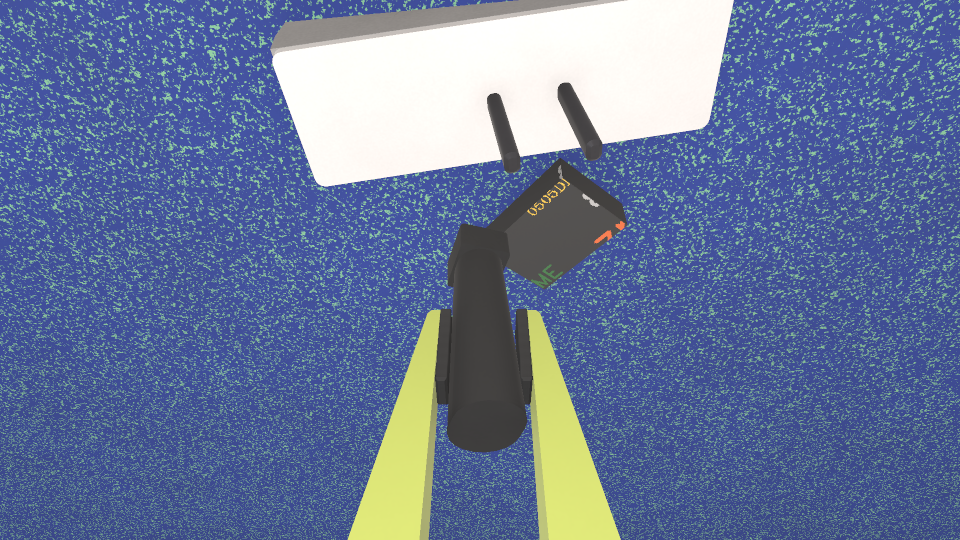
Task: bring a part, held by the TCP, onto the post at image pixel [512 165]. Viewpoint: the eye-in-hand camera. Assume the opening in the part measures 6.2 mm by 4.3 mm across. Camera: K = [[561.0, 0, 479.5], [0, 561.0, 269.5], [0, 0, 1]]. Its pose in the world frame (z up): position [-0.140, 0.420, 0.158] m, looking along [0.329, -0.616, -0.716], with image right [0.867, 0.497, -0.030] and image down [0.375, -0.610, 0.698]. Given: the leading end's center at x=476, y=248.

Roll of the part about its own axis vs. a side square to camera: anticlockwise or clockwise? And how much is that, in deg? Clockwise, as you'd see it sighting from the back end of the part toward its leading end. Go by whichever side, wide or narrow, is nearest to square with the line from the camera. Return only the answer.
Clockwise, 19.2 deg

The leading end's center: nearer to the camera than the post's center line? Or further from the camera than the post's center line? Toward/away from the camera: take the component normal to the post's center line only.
Further

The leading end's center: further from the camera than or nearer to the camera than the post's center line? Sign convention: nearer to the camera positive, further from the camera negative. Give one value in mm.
-17.6
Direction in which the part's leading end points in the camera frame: [-0.04, -0.65, 0.76]
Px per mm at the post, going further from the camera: 3.5

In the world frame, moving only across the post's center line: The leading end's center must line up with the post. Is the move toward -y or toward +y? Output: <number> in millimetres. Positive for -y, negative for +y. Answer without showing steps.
-21.8
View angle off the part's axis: 38.7 deg

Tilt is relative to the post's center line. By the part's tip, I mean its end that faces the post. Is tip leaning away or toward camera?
away

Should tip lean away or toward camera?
toward
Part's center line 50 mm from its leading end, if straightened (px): x=508, y=423
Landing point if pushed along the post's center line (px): x=474, y=232

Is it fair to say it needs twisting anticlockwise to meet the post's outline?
Yes

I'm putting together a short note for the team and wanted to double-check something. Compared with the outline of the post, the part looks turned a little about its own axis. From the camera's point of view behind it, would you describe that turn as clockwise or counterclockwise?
Clockwise

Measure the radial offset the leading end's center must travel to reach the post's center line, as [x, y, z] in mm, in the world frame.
[-1.8, 21.8, -1.7]

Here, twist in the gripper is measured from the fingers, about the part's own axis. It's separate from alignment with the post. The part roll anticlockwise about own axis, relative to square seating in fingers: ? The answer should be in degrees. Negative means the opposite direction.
-17.2

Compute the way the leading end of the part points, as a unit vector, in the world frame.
[-0.03, -0.09, -1.00]
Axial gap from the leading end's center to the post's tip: 6.5 mm
